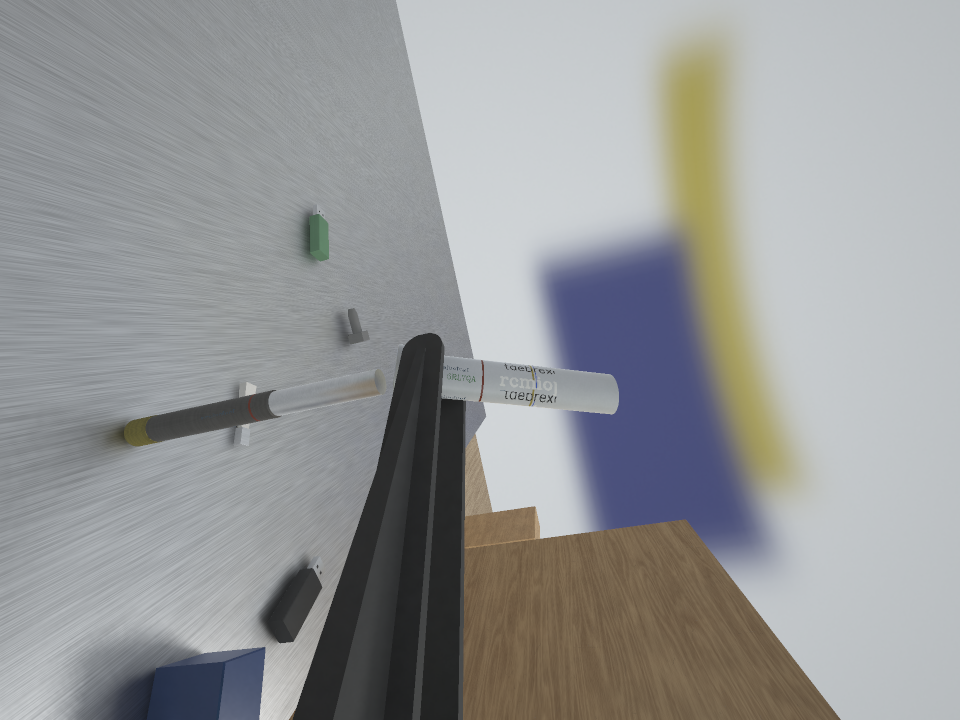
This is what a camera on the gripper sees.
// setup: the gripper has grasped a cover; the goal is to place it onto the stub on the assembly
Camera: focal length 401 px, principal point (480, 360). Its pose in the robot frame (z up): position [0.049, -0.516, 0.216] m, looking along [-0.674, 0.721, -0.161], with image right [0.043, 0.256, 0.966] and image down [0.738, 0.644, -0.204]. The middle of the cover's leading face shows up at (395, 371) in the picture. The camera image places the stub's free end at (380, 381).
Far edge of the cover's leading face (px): (396, 368)
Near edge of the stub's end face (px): (375, 383)
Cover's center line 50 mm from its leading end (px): (522, 384)
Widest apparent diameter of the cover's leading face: 55 px
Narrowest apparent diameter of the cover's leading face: 2 px
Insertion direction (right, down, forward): [-0.97, 0.20, 0.16]
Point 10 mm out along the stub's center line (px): (404, 376)
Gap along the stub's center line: 7 mm
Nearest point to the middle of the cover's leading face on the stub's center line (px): (398, 377)
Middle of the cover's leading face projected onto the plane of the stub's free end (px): (377, 375)

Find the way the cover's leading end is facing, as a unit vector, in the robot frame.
[-0.01, -0.44, -0.90]

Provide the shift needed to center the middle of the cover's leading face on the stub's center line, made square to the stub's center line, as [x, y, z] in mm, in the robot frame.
[0.7, 3.0, 0.0]

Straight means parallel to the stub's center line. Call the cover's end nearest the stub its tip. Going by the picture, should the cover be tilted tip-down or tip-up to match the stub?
tip-down

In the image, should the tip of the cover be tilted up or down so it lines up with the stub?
down

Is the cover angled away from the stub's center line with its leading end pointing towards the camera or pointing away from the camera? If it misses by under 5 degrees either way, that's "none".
Towards

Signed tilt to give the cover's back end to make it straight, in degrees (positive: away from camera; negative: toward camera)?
-19°

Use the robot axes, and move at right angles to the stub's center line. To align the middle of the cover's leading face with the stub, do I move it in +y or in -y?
+y
